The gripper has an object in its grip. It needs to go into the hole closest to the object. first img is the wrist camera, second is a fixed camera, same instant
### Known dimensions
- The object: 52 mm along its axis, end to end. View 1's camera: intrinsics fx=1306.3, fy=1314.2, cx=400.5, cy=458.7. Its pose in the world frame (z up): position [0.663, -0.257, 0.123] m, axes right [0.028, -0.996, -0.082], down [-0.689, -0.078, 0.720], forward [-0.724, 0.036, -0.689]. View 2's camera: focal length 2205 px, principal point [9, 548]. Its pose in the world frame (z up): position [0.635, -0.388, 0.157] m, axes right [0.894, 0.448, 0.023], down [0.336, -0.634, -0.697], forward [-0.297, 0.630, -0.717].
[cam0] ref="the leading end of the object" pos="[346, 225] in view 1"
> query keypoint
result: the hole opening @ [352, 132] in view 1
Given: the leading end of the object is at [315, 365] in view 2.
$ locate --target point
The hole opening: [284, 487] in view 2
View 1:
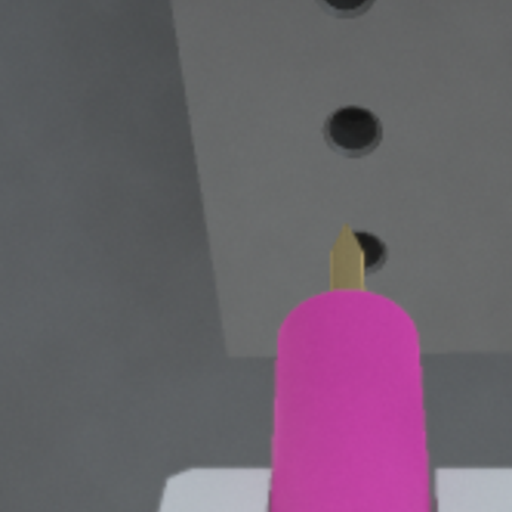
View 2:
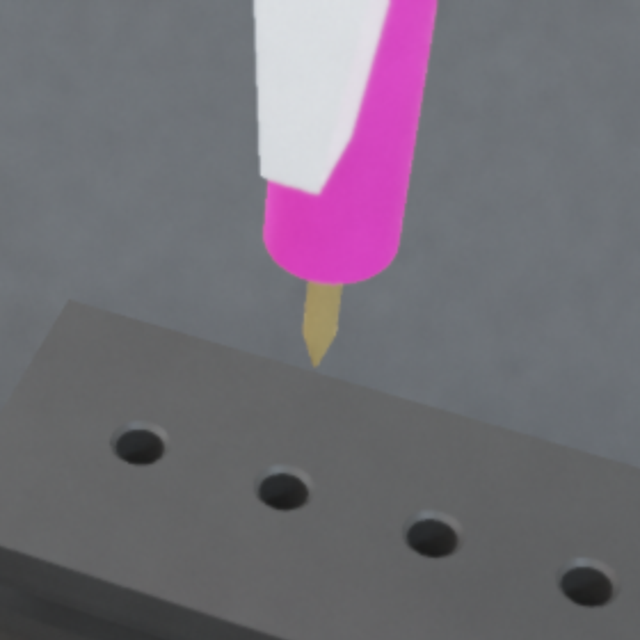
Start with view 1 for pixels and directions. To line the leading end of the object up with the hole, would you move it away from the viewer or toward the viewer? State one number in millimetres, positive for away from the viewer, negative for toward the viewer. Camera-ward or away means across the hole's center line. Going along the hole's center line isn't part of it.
1.3
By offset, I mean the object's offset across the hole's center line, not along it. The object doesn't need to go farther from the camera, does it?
Yes, it does.
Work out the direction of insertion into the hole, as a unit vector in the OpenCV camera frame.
[0.00, -0.72, 0.69]
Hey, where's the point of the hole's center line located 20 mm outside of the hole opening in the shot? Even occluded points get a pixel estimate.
[346, 264]
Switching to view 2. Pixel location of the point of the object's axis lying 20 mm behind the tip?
[336, 192]
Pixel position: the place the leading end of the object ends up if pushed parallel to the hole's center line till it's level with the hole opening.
[297, 491]
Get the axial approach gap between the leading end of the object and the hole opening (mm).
16.4 mm
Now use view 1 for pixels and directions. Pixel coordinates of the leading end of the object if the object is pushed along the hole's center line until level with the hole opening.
[351, 120]
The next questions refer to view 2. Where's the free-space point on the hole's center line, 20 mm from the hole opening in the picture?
[304, 331]
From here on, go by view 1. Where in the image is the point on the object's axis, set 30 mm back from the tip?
[350, 487]
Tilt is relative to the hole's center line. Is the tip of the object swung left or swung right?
It's swung left.
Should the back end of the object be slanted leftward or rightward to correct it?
It should be slanted leftward.
